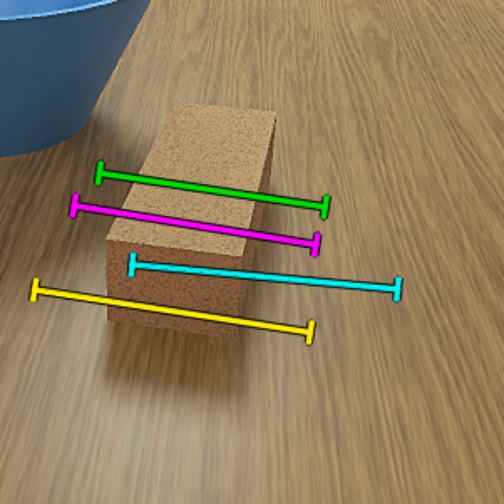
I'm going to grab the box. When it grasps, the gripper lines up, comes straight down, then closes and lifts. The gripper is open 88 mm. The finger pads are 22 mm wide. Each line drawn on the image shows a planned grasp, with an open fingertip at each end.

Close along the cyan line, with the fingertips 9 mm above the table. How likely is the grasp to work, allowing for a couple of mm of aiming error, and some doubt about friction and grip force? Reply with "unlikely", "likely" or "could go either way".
unlikely
